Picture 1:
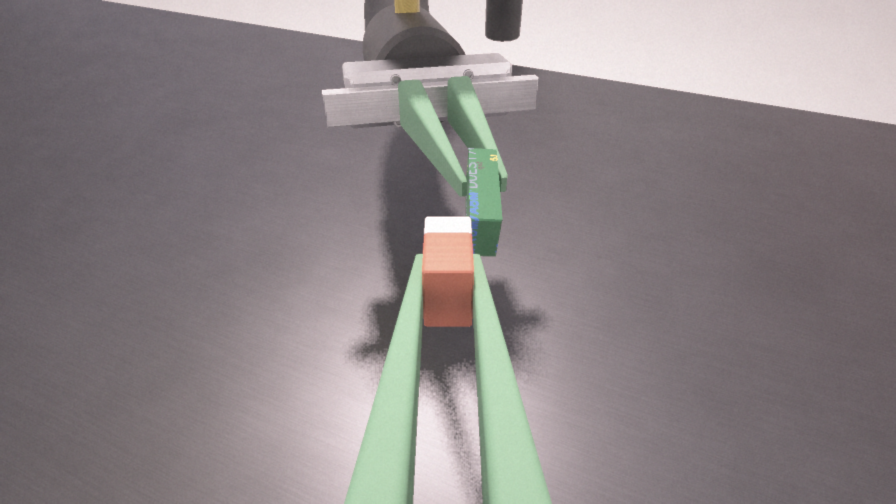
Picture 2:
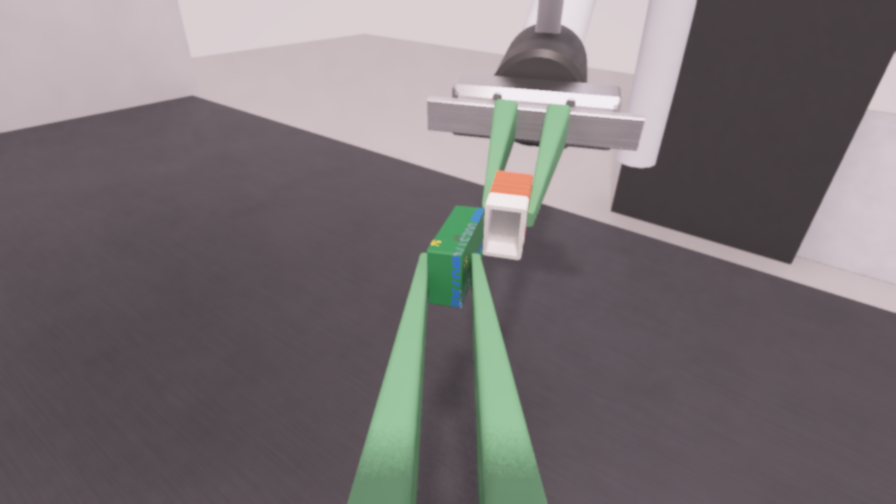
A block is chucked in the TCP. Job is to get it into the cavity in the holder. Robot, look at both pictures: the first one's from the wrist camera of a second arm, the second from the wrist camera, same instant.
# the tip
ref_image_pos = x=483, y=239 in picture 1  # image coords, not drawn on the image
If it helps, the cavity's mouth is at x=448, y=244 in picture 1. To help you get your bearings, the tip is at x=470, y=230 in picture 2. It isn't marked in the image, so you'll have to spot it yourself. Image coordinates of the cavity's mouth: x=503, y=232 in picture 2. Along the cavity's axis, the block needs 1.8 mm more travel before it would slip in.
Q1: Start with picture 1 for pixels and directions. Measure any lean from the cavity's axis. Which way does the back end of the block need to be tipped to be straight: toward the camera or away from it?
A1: The back end needs to be tipped away from the camera.

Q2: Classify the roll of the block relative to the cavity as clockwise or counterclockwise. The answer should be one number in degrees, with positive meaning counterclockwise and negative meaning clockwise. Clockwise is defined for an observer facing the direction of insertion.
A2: +3

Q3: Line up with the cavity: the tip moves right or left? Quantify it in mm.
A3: Left, 11 mm

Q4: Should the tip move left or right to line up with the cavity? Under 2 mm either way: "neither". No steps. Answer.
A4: Left

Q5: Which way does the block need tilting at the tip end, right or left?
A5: Right
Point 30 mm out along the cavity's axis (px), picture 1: x=448, y=192
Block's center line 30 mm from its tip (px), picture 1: x=480, y=174
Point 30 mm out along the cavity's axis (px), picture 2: x=488, y=293
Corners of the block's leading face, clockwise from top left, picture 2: x=457, y=206, x=483, y=209, x=482, y=252, x=457, y=249
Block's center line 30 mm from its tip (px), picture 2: x=447, y=272
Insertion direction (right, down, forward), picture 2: [0.23, -0.58, 0.78]
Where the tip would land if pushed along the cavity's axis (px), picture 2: x=471, y=226
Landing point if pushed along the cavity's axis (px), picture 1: x=483, y=243
